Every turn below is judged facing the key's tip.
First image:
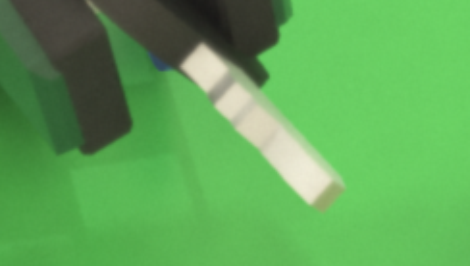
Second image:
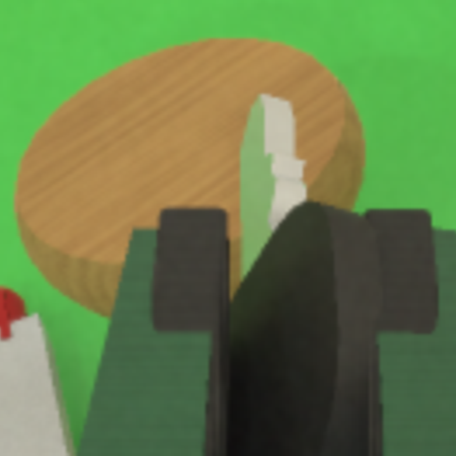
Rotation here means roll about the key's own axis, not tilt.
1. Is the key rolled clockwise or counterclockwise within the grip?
counterclockwise
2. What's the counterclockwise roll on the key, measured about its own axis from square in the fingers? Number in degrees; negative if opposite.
24
